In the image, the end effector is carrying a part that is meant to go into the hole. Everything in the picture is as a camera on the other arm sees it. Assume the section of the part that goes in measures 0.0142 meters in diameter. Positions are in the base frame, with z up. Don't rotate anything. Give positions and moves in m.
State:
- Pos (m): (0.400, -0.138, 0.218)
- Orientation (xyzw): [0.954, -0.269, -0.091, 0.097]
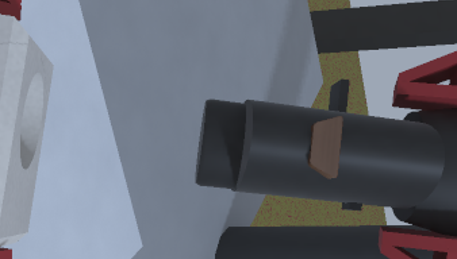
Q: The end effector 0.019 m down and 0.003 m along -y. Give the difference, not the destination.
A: (0.000, -0.003, -0.019)
